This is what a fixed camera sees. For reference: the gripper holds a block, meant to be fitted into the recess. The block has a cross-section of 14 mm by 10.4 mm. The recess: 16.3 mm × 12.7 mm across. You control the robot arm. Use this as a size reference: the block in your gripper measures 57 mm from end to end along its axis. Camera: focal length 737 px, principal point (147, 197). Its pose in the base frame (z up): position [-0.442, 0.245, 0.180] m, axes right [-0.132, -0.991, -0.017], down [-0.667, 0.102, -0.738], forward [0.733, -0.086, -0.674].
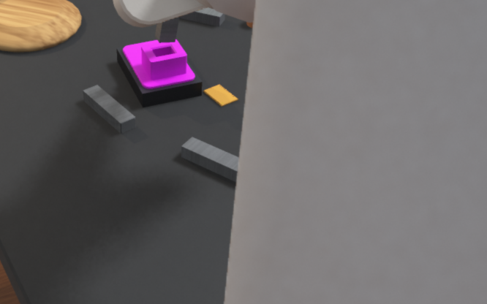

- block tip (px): (164, 39)
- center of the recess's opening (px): (163, 50)
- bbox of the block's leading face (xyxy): [155, 36, 174, 43]
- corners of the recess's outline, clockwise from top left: (152, 48), (170, 45), (175, 52), (156, 56)
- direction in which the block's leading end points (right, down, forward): [-0.13, 0.76, 0.64]
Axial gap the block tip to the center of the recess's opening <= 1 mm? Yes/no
no
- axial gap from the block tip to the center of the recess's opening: 9.8 mm
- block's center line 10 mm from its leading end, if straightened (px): (164, 28)
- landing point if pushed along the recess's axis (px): (164, 50)
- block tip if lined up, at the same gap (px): (163, 40)
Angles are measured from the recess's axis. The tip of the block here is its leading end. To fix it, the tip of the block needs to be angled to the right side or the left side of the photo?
It needs to be angled to the right side.
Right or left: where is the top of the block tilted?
right
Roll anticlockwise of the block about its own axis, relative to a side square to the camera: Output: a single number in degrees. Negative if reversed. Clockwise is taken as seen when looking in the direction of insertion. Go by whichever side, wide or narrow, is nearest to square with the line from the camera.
24
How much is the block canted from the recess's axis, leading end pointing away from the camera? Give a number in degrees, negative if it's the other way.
-3
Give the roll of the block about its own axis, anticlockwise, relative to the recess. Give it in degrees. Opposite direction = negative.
0
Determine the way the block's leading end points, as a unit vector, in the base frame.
[-0.02, 0.15, -0.99]
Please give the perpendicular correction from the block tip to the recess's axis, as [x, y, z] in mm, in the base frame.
[-0.2, 1.0, 0.0]
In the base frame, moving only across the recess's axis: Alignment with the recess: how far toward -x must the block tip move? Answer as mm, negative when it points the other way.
0.2
